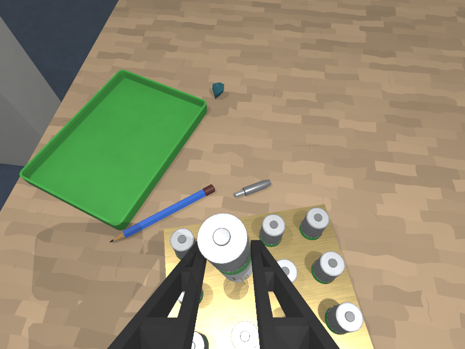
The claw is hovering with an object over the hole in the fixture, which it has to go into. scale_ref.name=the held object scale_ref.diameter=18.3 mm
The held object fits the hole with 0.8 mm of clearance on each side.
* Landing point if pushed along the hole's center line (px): (237,289)
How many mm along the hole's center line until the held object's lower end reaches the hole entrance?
Unclear when looking along the axis: about 71 to 98 mm. A side view would settle it.
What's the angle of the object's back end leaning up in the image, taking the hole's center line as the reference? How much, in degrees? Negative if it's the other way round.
-4.7
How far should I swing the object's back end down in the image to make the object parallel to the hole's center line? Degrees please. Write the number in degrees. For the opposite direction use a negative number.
-4.7
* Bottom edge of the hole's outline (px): (236,299)
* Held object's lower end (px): (237,264)
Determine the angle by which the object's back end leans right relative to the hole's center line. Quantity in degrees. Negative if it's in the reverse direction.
-5.3
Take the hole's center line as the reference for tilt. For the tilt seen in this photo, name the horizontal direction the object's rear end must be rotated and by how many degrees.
Right, 5.3°
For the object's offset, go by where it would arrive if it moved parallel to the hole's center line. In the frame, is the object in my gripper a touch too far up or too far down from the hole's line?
down
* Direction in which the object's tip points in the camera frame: [0.09, 0.43, 0.90]
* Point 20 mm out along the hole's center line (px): (236,281)
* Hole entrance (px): (236,286)
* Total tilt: 7.1 deg
